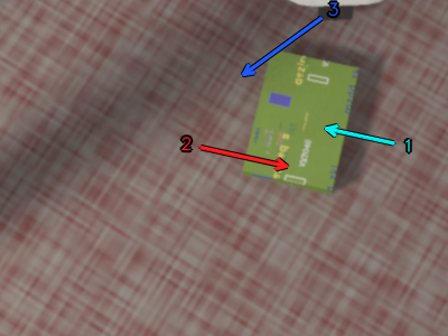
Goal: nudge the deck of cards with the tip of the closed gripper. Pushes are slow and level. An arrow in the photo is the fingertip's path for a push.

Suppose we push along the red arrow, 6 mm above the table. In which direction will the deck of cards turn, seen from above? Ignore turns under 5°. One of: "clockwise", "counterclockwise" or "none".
counterclockwise
